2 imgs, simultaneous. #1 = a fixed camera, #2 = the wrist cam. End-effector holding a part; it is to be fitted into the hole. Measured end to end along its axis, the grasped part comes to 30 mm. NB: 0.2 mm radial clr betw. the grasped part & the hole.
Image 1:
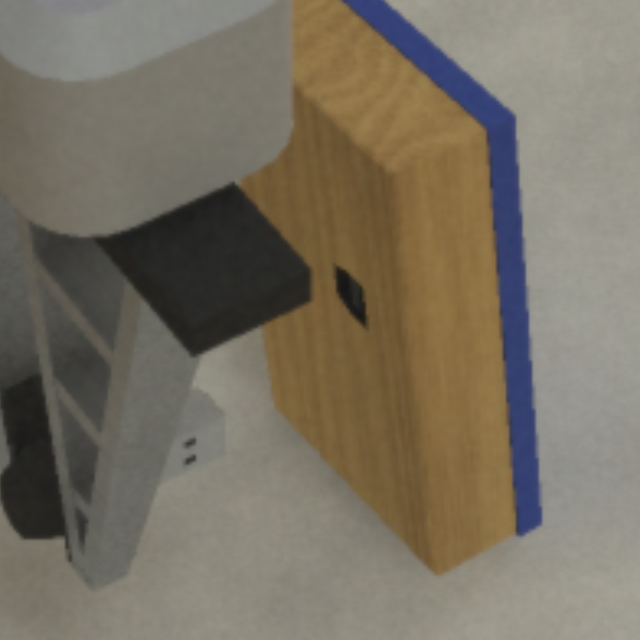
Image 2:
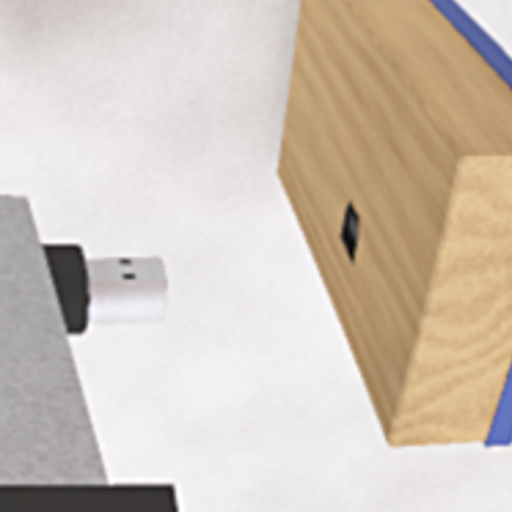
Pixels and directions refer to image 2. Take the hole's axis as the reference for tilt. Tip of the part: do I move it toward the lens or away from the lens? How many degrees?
Toward the lens, 4°
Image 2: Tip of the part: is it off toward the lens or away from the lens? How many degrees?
Away from the lens, 4°
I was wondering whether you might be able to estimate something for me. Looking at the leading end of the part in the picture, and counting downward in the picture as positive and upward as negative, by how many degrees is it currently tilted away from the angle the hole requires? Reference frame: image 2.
-3°
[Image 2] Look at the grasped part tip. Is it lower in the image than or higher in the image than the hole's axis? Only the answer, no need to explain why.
Lower
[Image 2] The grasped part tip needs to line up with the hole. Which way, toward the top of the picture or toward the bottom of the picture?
Up
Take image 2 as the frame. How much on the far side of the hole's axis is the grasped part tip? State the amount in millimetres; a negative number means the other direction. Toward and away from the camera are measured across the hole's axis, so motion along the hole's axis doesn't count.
4.2
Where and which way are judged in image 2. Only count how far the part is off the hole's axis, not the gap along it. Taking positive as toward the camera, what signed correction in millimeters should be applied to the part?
+4.2 mm
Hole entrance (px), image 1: [350, 294]
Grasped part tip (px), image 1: [212, 417]
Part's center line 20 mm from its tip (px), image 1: [81, 476]
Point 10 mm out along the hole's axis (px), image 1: [290, 325]
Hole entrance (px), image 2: [350, 230]
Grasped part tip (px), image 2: [161, 286]
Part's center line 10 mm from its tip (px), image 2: [96, 288]
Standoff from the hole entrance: 28.4 mm
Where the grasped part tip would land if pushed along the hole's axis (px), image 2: [341, 286]
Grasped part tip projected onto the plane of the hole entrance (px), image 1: [387, 326]
